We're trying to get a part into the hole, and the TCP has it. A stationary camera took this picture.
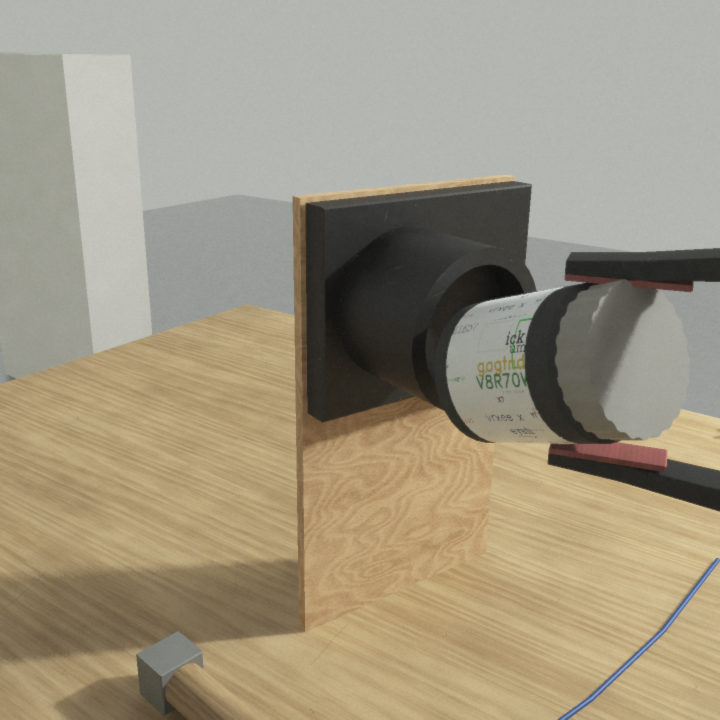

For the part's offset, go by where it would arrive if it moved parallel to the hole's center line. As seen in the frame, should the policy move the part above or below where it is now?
Above
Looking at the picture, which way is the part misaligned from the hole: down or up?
Down
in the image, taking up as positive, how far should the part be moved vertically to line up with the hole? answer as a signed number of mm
+13 mm
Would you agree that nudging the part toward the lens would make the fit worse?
Yes
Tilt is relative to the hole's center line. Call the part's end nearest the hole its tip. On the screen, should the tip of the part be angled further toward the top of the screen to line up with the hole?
Yes
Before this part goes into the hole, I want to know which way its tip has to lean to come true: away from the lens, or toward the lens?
Toward the lens
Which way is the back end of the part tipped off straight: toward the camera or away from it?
The back end is tipped toward the camera.
